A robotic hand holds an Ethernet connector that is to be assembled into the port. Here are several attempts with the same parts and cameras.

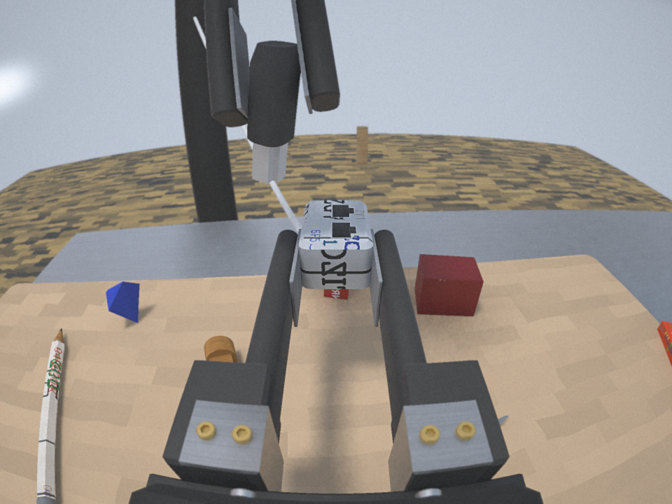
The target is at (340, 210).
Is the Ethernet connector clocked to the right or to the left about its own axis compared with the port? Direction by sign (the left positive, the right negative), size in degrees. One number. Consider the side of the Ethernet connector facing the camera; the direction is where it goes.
24
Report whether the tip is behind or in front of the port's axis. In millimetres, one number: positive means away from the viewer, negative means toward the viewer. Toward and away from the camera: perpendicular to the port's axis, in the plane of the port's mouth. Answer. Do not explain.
-18.5
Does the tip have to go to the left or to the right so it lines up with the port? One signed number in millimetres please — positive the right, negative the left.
28.1
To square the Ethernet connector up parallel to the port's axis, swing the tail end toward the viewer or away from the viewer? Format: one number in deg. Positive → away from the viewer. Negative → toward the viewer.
10
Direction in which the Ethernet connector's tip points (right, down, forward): [-0.14, 0.74, 0.66]

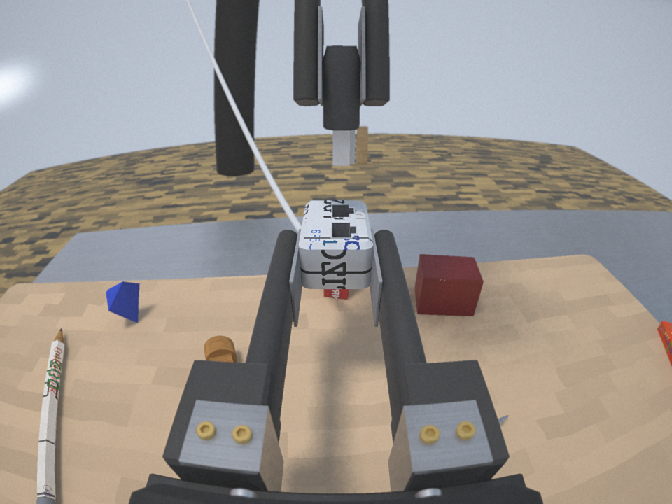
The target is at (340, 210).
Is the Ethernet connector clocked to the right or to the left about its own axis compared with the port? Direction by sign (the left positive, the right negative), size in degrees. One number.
0
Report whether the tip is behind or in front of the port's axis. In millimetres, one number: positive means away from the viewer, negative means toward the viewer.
0.0
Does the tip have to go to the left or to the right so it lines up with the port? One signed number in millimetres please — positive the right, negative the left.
0.0
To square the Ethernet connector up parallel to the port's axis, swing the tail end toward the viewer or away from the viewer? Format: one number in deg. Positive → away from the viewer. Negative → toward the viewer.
0
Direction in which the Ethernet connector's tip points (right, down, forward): [0.00, 0.84, 0.54]

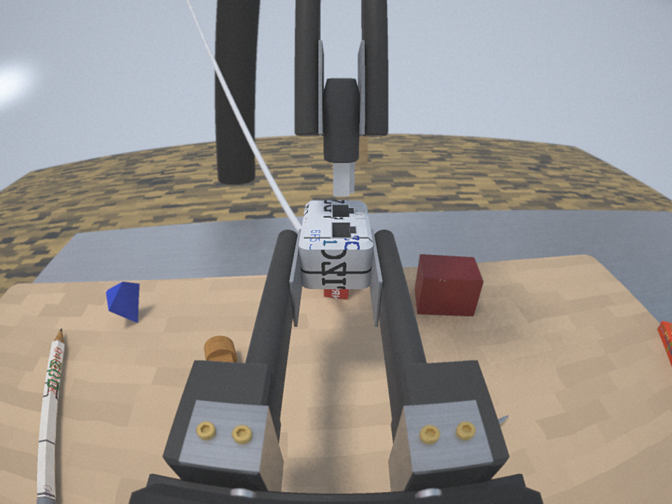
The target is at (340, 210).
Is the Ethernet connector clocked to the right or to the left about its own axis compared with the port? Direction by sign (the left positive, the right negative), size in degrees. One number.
0
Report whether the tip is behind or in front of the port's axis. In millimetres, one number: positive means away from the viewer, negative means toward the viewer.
0.0
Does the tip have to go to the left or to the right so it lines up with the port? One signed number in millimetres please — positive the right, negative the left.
-0.1
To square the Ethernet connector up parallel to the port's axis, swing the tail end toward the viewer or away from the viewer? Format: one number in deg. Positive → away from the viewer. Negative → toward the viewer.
0
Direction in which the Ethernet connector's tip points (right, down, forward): [0.00, 0.84, 0.54]

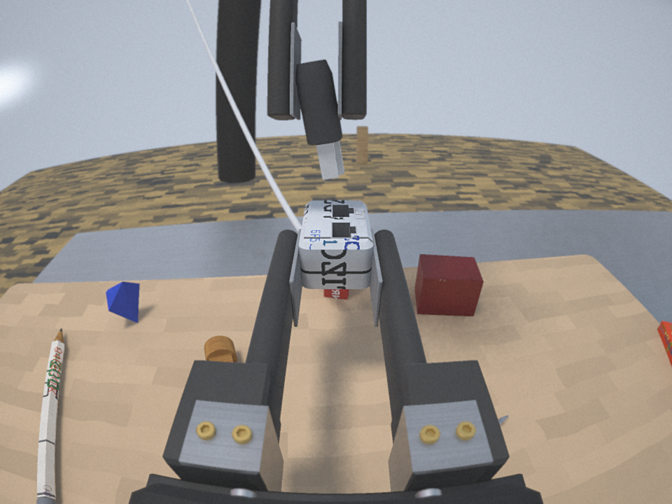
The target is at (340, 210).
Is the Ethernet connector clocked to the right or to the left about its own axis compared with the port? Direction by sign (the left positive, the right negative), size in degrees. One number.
2
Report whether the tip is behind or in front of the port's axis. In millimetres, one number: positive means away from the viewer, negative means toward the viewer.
0.0
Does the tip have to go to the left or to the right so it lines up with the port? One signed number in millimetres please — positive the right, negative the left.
4.1
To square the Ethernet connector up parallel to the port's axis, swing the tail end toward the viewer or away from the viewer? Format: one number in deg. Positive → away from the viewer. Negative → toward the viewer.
-2
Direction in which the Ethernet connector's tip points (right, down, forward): [0.16, 0.85, 0.50]

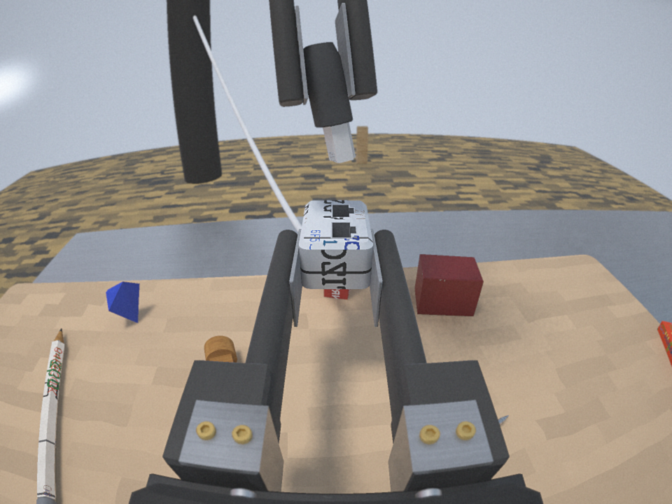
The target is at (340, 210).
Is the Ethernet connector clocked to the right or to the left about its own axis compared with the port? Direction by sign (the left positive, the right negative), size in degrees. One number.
-19
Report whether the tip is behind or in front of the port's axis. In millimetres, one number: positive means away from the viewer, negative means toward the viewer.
-2.3
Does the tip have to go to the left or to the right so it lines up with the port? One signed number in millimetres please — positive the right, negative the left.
-0.1
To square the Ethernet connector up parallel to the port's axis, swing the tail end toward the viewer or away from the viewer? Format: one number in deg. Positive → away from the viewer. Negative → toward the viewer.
-8
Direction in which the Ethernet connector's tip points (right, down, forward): [0.19, 0.89, 0.41]

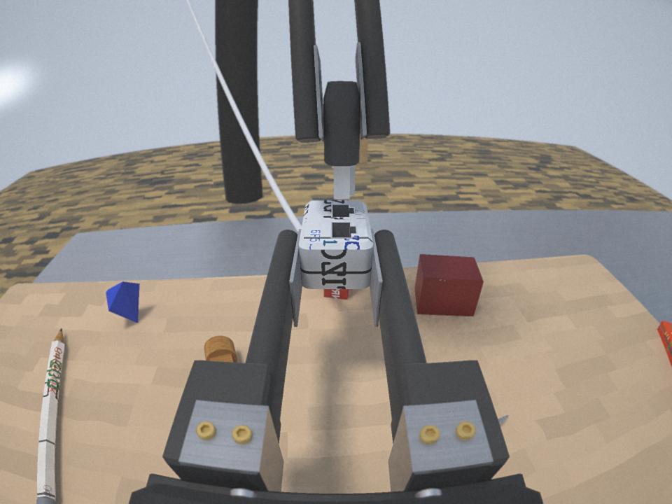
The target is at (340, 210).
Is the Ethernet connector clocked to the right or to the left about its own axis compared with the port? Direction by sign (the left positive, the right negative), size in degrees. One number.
0
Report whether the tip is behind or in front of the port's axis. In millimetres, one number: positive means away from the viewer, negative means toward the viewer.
0.1
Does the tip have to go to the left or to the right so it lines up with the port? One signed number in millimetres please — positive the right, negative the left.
-0.3
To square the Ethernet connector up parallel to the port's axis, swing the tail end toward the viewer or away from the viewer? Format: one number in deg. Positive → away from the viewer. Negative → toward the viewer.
0
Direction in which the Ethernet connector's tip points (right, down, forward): [0.00, 0.84, 0.55]

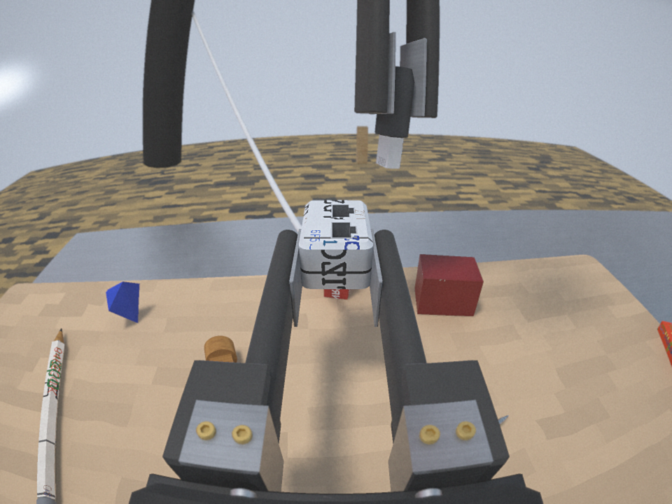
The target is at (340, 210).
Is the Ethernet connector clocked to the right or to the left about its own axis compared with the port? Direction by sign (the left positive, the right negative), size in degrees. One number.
-20
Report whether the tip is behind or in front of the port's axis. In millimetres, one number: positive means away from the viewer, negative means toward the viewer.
22.2
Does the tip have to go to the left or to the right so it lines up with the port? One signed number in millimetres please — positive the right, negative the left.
-20.6
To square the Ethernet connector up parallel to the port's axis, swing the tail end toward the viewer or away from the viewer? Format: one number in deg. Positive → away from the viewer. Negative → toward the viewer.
-9
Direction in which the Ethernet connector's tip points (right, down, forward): [-0.08, 0.91, 0.41]

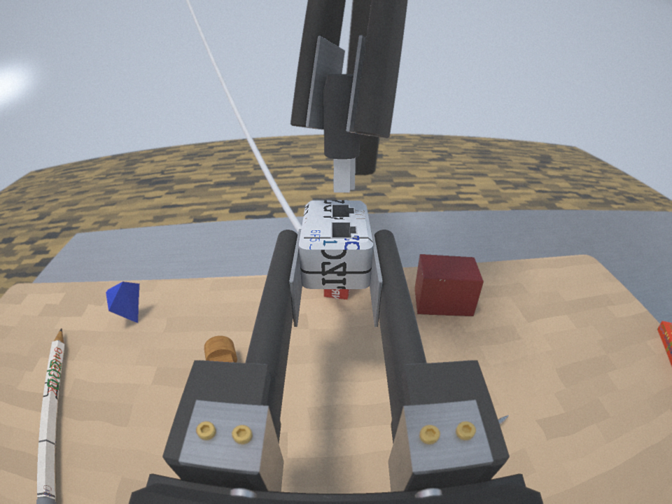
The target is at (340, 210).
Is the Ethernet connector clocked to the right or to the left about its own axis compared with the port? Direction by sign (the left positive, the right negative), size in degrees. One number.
0
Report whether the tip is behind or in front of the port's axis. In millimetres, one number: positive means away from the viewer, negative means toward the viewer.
0.0
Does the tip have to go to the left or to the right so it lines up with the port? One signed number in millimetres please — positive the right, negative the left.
-0.2
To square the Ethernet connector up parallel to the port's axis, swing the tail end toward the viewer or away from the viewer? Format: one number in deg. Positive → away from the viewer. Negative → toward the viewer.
0
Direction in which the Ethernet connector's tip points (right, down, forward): [0.00, 0.84, 0.54]
